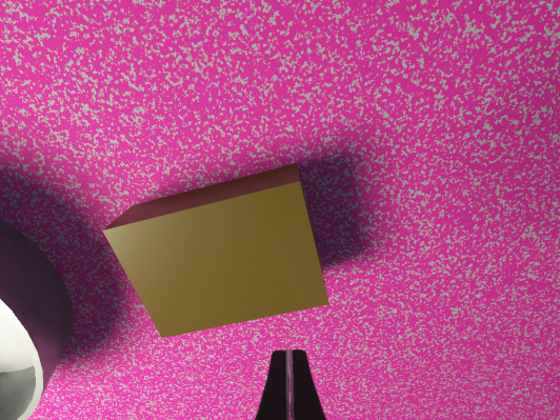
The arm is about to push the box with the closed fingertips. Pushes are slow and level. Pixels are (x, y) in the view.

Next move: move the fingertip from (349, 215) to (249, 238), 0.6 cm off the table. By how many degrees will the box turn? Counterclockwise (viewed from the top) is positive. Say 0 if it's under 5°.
0
